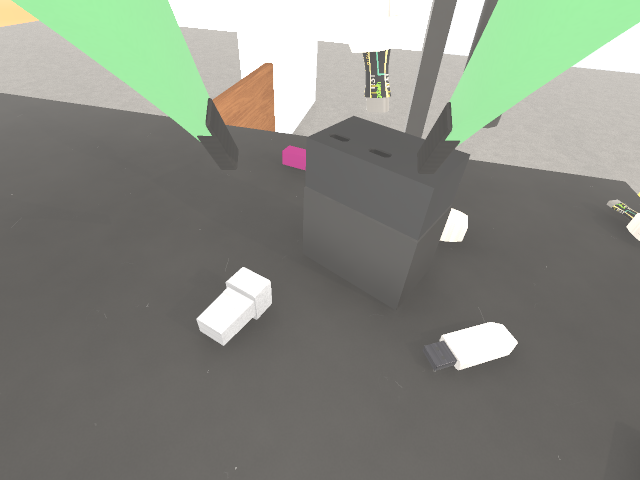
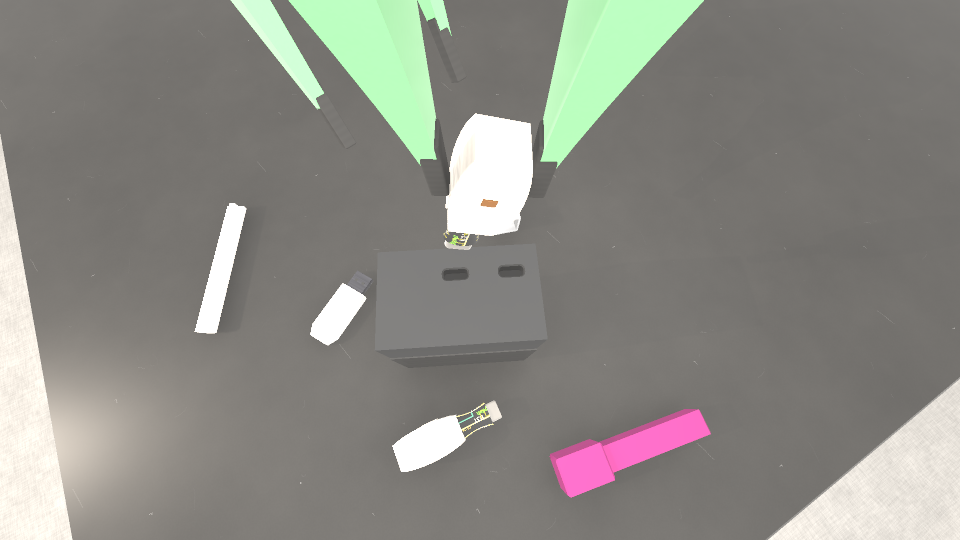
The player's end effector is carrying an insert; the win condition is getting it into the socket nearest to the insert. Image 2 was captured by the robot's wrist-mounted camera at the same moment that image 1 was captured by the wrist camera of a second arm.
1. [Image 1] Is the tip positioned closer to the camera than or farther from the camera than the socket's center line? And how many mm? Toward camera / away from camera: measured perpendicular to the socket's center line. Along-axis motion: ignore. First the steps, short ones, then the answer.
Image 1: tip at (377, 111), socket at (379, 152)
Image 2: tip at (457, 244), socket at (455, 274)
Let g be the gap along the axis, d the offset away from image 1's camera, and s the offset to the right in image 1
s ≈ -4.2 mm
In image 1 it looks 17.3 mm out along the axis: 0.9 g + 0.43 d + 0.01 s = 17.3
In image 2 it looks 11.3 mm out along the axis: 0.33 g - 0.88 d - 0.34 s = 11.3
Solving: g = 20.9 mm, d = -3.4 mm
Answer: 3.4 mm closer
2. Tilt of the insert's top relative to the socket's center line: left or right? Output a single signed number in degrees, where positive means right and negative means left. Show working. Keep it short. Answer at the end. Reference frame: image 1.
Tip at (377, 111)
30 mm back along its center line: (375, 31)
If it were straight, that would be at (390, 32)
The difference has a component of 15.2 px left
At about 2.58 px/mm, that's 15.2 / 2.58 = 5.9 mm
Its top leans asin(5.9 / 30) = 11° that way, so its tip points right
Answer: -11
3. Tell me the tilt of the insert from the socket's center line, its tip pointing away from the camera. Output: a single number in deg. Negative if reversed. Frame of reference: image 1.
-6
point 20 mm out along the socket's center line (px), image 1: (387, 111)
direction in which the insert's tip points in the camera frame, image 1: [0.12, 0.84, 0.53]
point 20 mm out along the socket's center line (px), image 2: (452, 257)
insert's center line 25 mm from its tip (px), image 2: (471, 213)
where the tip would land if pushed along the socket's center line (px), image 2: (459, 263)
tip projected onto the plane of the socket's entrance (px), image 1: (370, 154)
